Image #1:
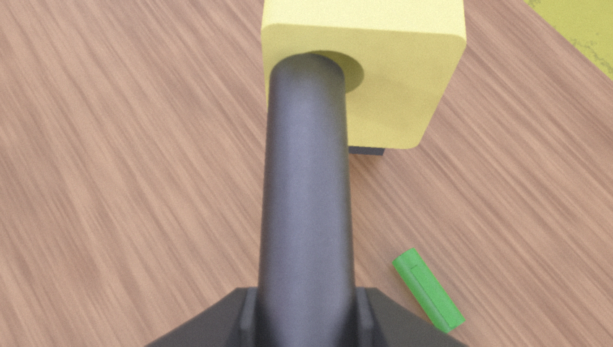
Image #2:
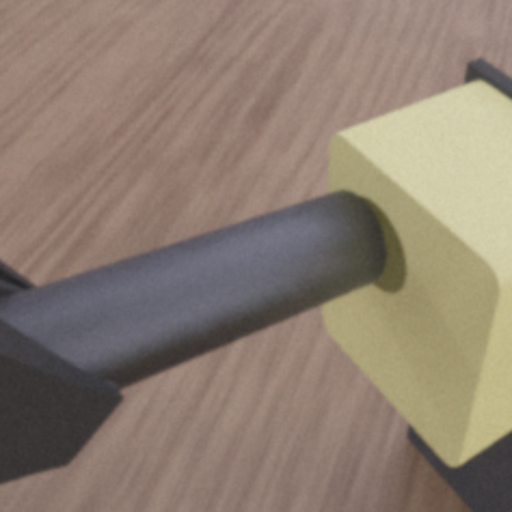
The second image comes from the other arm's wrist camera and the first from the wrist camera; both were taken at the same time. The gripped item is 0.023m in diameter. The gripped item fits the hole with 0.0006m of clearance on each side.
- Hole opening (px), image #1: (324, 74)
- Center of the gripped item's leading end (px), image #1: (306, 80)
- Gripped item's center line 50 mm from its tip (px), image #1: (306, 228)
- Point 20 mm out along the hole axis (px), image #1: (321, 132)
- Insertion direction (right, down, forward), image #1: [0.06, -0.91, 0.41]
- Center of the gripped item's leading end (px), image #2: (352, 237)
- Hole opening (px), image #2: (373, 244)
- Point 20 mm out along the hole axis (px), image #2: (299, 279)
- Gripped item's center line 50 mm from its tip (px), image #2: (156, 310)
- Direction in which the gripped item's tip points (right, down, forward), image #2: [0.73, -0.26, 0.63]
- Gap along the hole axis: 2.0 mm
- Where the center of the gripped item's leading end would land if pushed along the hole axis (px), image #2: (359, 234)
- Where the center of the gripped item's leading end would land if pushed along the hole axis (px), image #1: (307, 75)

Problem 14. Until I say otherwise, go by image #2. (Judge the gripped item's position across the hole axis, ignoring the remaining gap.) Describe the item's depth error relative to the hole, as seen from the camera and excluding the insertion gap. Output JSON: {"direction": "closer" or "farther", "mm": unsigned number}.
{"direction": "farther", "mm": 3.9}

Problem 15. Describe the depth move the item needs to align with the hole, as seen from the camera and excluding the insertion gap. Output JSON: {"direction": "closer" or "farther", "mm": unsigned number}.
{"direction": "closer", "mm": 3.9}

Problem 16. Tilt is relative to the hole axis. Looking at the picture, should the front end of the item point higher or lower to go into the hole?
higher

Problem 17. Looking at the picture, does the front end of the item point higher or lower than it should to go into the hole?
lower

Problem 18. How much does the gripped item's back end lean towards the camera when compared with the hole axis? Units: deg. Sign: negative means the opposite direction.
9

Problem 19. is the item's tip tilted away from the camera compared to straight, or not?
yes

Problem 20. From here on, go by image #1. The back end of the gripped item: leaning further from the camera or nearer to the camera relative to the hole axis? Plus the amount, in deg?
Nearer, 9°

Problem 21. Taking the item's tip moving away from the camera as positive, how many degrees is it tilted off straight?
9°
